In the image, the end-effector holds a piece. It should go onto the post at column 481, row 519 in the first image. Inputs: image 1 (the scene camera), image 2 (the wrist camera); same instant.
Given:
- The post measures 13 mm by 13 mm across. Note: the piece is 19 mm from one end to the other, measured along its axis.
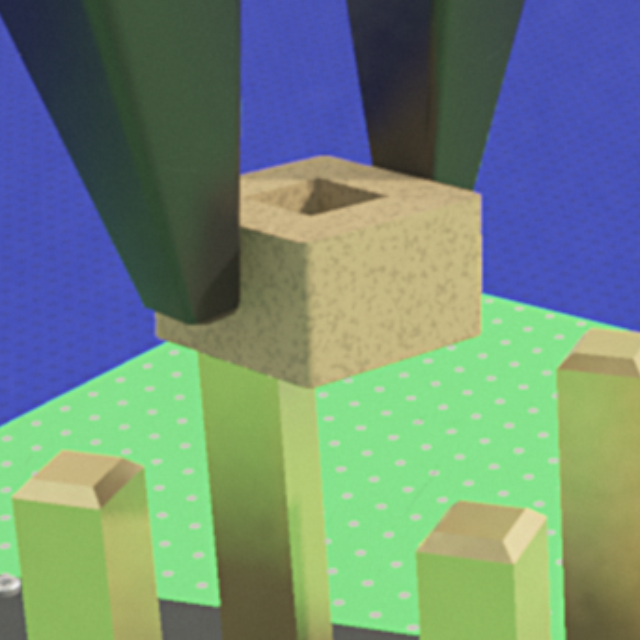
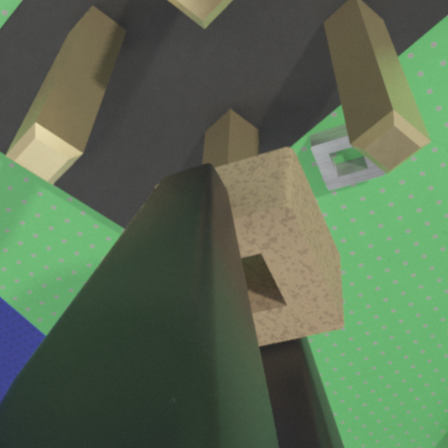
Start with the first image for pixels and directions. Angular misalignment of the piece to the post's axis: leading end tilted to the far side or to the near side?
near side
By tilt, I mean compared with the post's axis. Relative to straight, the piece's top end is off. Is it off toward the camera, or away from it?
away
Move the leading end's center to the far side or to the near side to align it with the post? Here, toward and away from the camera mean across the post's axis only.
near side
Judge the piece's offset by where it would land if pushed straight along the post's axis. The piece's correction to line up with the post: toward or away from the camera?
Toward
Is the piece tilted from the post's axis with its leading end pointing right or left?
left
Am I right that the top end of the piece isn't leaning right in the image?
No
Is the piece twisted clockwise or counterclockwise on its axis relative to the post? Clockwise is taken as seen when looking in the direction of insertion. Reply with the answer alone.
clockwise
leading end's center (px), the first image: (319, 336)
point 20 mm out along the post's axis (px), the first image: (474, 374)
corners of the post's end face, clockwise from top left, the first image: (459, 499), (526, 508), (503, 540), (435, 531)
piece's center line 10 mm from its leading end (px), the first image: (317, 263)
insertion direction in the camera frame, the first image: [0.03, 0.92, 0.39]
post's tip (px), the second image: (392, 148)
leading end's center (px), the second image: (248, 222)
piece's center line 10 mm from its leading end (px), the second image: (244, 254)
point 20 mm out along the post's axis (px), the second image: (410, 209)
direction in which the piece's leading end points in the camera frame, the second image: [0.10, -0.48, 0.87]
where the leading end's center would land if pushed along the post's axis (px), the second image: (248, 178)
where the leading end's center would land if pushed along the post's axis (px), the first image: (326, 435)
